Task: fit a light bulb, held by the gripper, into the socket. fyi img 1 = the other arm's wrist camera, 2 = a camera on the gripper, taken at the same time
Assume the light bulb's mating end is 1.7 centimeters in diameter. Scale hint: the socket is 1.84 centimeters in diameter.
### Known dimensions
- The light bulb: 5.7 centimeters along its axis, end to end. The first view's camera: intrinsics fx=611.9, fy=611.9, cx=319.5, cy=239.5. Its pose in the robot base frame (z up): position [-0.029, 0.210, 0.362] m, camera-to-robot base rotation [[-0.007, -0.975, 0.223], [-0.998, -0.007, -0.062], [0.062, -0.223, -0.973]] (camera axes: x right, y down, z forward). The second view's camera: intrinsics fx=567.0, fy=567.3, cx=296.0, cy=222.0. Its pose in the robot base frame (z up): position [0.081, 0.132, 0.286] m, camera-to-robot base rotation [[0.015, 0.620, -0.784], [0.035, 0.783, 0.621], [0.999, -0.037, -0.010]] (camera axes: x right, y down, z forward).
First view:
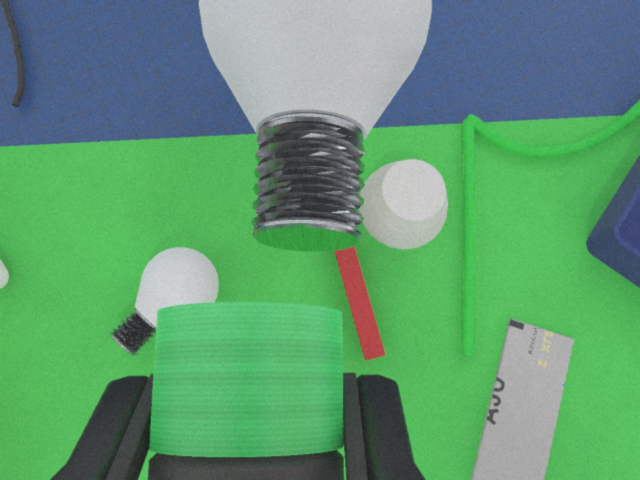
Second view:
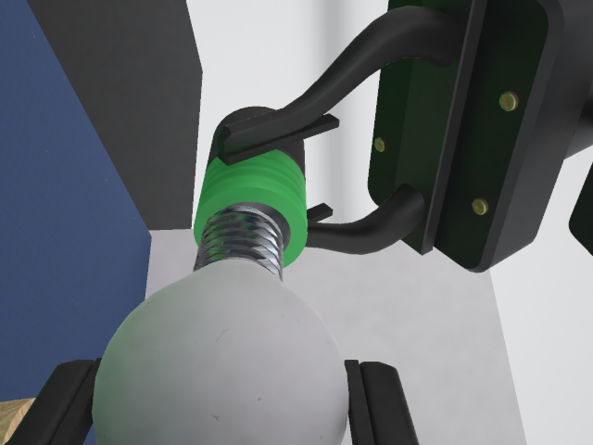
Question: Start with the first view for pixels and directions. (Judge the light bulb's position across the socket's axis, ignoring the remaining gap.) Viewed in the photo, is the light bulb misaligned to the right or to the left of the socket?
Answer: Right
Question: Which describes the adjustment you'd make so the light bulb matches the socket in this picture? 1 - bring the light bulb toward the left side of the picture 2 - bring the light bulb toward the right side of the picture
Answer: 1
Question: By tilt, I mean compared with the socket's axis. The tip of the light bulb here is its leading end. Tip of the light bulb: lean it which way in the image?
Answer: Right
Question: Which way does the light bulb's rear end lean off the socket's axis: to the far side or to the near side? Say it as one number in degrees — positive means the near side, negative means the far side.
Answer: 0
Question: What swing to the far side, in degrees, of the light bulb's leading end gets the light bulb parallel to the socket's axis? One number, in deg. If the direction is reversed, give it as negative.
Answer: 0
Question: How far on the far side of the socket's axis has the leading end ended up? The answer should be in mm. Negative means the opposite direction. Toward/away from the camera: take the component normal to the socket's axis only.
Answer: 0.3
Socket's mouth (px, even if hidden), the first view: (250, 313)
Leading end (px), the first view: (307, 240)
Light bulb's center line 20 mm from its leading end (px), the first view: (311, 115)
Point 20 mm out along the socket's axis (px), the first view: (253, 180)
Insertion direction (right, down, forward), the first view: [0.01, 0.97, -0.23]
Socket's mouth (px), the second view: (250, 234)
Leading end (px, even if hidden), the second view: (242, 237)
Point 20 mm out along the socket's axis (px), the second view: (244, 297)
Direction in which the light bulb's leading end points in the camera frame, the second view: [-0.01, -0.59, 0.81]
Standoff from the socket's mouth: 10.9 mm
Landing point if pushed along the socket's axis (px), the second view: (246, 205)
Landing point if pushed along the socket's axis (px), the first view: (307, 314)
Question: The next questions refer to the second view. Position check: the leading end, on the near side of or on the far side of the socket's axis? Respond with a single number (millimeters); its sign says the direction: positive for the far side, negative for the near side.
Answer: -7.9
